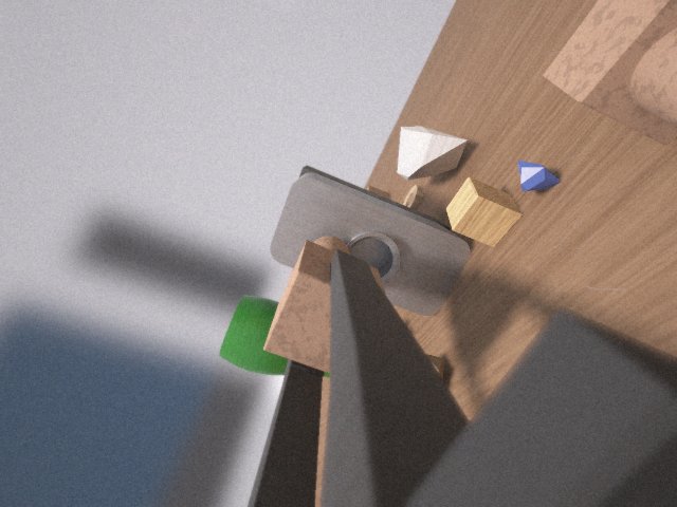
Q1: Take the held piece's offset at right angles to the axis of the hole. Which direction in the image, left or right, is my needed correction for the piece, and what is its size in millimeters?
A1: Right, 24 mm
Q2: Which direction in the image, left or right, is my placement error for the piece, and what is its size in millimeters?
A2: Left, 24 mm
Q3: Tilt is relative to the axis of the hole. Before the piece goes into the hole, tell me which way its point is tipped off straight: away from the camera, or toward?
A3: Toward
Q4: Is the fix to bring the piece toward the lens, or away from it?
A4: Away from the lens, 9 mm.
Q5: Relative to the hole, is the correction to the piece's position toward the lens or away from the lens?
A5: Away from the lens
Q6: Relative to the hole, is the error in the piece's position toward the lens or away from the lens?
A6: Toward the lens
